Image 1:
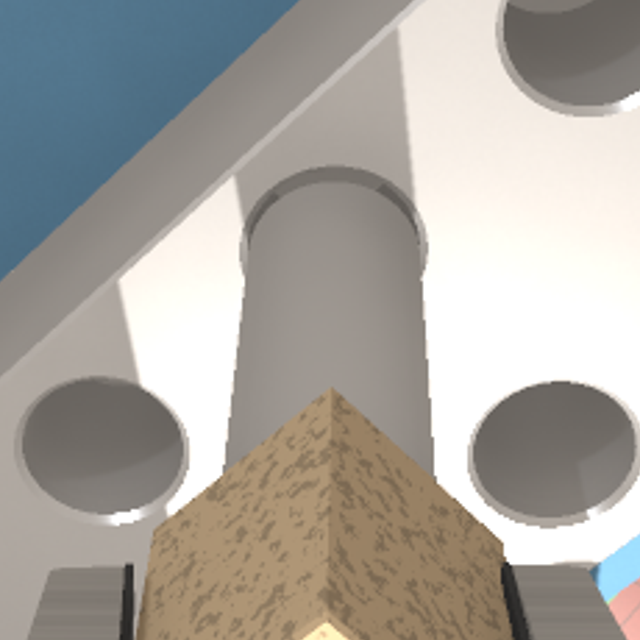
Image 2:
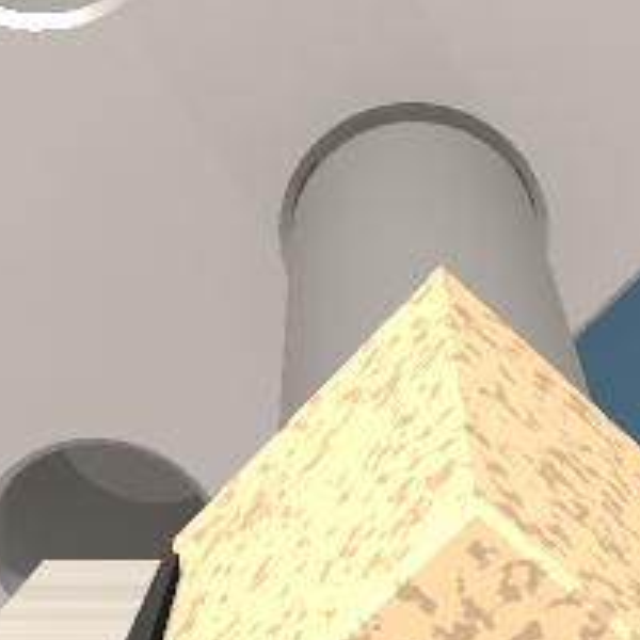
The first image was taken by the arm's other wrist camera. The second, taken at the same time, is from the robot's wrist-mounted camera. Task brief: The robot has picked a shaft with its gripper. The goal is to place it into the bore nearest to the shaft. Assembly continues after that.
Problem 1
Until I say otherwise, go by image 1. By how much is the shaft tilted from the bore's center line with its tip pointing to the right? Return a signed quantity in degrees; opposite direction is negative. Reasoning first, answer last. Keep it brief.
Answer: Tip at (334, 254)
50 mm back along its center line: (328, 477)
If it were straight, that would be at (351, 476)
The difference has a component of 22.6 px to the left
At about 9.78 px/mm, that's 22.6 / 9.78 = 2.3 mm
Its back end leans asin(2.3 / 50) = 3° that way, so its tip points to the right
Answer: 3
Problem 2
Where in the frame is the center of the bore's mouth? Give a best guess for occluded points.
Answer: (333, 251)
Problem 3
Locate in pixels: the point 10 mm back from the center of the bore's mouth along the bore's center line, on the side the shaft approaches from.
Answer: (336, 288)
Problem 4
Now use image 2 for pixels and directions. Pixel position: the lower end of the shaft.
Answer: (414, 239)
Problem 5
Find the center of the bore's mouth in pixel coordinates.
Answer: (414, 237)
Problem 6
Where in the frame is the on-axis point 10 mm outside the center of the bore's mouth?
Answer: (413, 273)
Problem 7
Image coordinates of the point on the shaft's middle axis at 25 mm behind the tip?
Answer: (425, 336)
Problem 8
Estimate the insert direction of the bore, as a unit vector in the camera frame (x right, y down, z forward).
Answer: [-0.03, -0.47, 0.88]
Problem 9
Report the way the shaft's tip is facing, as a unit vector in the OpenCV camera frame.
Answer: [-0.08, -0.46, 0.88]
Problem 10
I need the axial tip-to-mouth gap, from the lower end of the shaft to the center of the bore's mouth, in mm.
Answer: 0.6
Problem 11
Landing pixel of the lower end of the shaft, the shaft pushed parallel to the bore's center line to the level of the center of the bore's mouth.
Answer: (414, 237)
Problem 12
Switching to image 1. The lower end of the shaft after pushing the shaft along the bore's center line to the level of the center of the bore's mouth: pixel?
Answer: (333, 251)
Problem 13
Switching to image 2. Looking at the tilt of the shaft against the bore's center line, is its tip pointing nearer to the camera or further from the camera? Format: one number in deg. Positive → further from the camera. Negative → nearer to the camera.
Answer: 0
